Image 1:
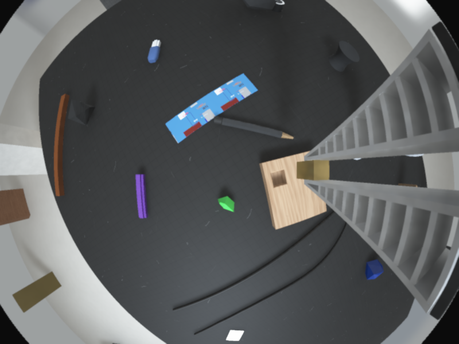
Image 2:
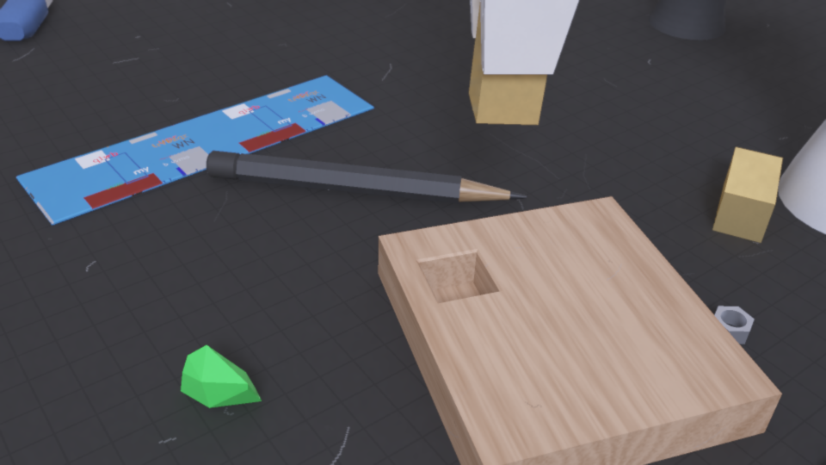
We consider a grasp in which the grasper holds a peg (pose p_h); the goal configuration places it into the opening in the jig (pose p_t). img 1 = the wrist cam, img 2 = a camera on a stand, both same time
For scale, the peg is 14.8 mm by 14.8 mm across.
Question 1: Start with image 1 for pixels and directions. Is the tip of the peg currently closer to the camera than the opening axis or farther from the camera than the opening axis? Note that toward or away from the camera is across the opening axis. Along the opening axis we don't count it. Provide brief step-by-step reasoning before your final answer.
Image 1: tip at (303, 170), opening at (279, 178)
Image 2: tip at (502, 108), opening at (458, 275)
Let g be the gap along the axis, d the offset away from image 1's camera, and s the offset downward in image 1
s ≈ -10.4 mm
In image 1 it looks 21.3 mm out along the axis: 0.33 g + 0.94 d + 0.08 s = 21.3
In image 2 it looks 41.2 mm out along the axis: 0.76 g + 0.05 d - 0.65 s = 41.2
Solving: g = 44.8 mm, d = 7.8 mm
So: Farther

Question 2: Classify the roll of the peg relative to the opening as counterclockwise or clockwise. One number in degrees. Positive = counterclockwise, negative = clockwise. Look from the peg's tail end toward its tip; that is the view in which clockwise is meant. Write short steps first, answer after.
Across its tip, its midline runs from (303, 162) to (303, 178)
Matched to the opening, that would run from (302, 162) to (305, 178)
So it's rolled about 14° clockwise
So: -14

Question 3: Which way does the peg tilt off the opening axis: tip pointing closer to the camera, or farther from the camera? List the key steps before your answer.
If it were straight, the peg would be seen about 27° from end-on
It's seen about 29° from end-on
Its tail end leans 29 - 27 = 2° farther from the camera, so its tip points closer to the camera
So: Closer
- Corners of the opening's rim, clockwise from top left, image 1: (270, 173), (284, 169), (287, 183), (273, 187)
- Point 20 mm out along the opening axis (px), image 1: (285, 179)
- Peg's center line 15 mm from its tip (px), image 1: (312, 170)
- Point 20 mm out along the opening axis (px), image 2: (463, 214)
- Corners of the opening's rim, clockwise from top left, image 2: (418, 260), (476, 250), (500, 289), (439, 301)
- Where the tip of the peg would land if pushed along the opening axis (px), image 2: (486, 251)
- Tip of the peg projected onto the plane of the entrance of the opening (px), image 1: (286, 170)
